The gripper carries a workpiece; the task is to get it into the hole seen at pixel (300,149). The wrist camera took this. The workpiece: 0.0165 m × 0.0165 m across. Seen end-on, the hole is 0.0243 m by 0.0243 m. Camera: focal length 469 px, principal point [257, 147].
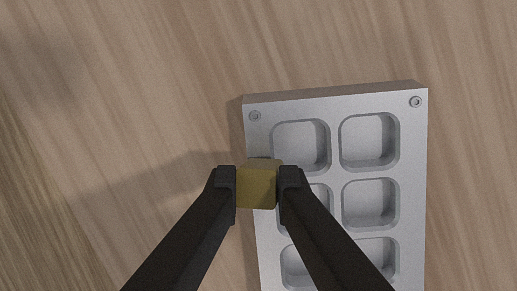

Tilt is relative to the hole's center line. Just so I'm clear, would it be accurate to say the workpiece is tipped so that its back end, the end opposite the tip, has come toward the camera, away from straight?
Yes

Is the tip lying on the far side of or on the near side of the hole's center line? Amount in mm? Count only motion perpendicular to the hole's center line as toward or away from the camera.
9.5 mm to the far side

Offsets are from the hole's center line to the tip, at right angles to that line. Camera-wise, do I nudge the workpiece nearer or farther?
nearer

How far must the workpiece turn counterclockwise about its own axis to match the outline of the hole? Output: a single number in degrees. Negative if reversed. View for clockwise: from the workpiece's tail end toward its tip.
5

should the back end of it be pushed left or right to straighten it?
right

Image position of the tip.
[265, 176]

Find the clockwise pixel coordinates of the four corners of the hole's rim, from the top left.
[271, 125], [326, 120], [328, 171], [276, 176]

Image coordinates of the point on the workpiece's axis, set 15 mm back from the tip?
[259, 183]

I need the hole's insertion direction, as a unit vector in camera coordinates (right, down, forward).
[0.01, -0.31, 0.95]

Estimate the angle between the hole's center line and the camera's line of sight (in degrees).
19

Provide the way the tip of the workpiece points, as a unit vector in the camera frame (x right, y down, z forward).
[0.16, -0.14, 0.98]

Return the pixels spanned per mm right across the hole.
2.2

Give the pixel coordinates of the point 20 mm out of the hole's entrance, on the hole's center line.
[304, 164]

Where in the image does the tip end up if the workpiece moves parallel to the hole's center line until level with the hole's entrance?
[265, 173]

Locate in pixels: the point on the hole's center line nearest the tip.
[301, 151]

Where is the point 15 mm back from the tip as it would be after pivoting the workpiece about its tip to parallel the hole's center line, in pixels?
[265, 189]
